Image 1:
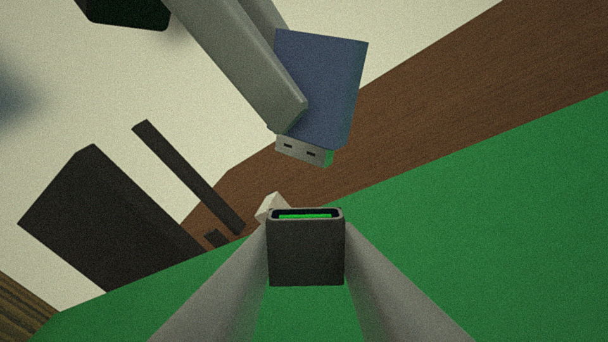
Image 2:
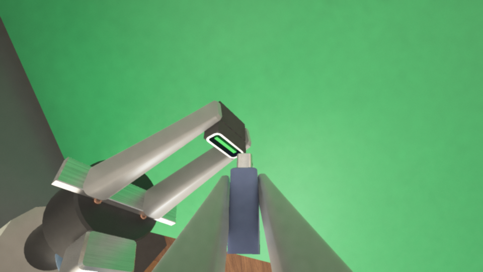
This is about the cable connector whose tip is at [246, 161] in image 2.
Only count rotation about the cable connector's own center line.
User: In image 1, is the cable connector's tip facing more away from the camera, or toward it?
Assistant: Away
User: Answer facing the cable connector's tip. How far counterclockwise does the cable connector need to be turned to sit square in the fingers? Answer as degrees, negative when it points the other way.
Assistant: 4.3
